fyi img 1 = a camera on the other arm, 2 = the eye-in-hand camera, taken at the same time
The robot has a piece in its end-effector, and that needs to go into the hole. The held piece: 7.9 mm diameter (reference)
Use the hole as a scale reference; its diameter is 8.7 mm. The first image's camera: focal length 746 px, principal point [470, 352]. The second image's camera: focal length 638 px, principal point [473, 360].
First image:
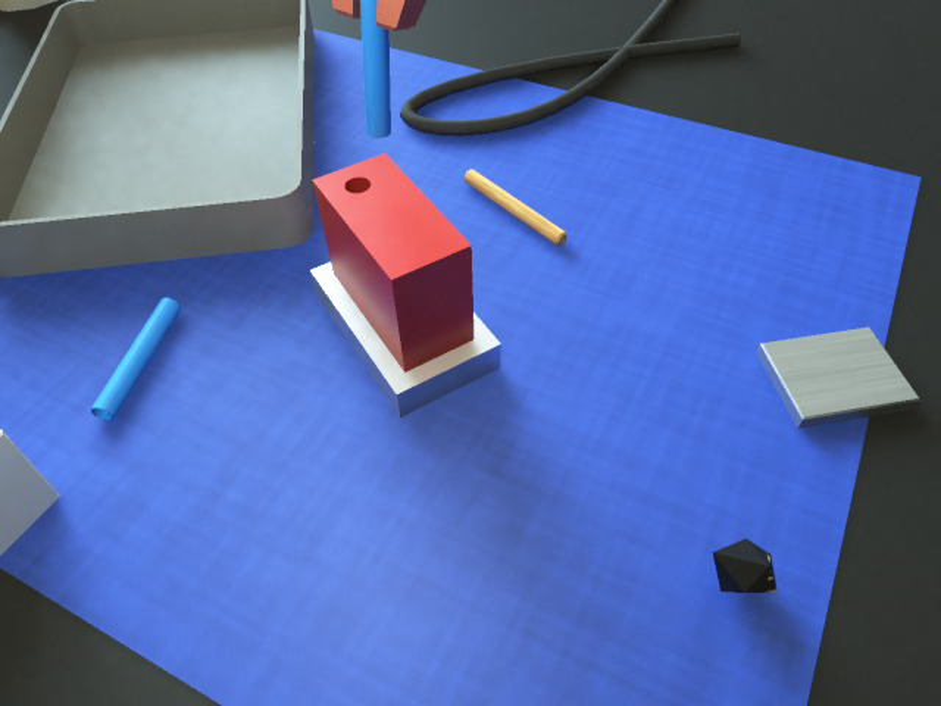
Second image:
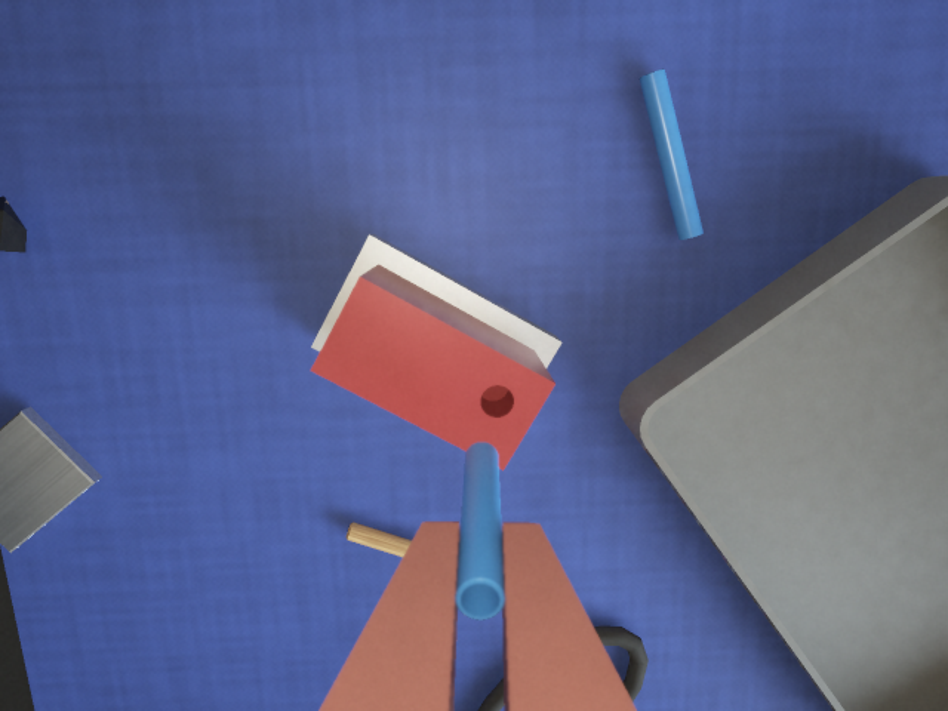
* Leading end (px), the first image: [378, 131]
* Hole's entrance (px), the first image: [357, 185]
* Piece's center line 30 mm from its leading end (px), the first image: [375, 38]
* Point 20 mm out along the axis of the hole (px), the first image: [348, 132]
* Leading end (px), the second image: [481, 457]
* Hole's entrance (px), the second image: [497, 401]
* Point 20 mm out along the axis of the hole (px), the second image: [503, 426]
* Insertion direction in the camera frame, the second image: [-0.04, -0.22, 0.98]
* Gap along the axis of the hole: 16.5 mm
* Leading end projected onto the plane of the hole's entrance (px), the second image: [478, 434]
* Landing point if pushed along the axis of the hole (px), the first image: [384, 174]

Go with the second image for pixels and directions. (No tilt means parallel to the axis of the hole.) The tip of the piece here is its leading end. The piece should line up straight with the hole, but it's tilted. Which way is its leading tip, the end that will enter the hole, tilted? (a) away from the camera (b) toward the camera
b

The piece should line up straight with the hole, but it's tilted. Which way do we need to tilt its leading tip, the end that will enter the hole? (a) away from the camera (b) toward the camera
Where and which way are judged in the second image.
a

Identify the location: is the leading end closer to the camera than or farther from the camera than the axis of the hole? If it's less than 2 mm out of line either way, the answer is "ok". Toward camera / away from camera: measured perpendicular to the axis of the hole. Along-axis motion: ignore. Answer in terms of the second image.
Farther

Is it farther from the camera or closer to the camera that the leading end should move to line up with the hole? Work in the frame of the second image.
Closer

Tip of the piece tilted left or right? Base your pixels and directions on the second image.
Right

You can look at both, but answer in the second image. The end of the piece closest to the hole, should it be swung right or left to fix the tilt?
It should be swung left.

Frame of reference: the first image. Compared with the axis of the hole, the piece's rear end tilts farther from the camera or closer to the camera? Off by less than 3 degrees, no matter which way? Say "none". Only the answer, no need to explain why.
none
